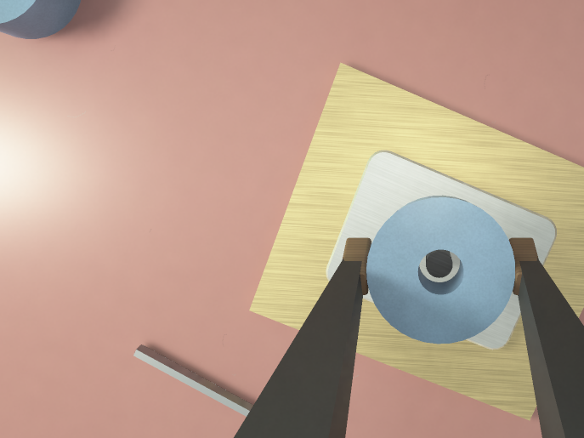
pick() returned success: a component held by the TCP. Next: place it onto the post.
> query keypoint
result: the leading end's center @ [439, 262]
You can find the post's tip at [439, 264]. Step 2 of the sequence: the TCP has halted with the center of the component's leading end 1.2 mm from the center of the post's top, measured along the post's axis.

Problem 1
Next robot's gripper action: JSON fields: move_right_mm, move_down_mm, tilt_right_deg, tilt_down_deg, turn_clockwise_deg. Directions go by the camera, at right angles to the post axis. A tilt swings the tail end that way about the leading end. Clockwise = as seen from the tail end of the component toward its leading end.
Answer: {"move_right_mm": 0.0, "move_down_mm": 1.1, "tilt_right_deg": 0, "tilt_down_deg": 0, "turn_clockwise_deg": 0}

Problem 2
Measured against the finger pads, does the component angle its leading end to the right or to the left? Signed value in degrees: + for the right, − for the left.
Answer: 0

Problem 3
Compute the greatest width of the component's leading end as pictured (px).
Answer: 133

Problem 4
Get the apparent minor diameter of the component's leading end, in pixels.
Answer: 130

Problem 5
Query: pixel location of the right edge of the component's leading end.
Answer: [505, 262]

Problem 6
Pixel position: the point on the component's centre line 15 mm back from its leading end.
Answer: [440, 269]

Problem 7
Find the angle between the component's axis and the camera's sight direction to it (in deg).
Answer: 10

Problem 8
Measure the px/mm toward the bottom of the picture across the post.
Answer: 2.6

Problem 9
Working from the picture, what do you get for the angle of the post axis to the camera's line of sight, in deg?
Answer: 10

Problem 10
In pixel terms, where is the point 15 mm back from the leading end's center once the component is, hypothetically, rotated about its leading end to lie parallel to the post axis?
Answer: [440, 269]

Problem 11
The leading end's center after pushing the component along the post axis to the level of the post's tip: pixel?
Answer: [439, 261]

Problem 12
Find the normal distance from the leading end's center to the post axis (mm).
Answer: 1
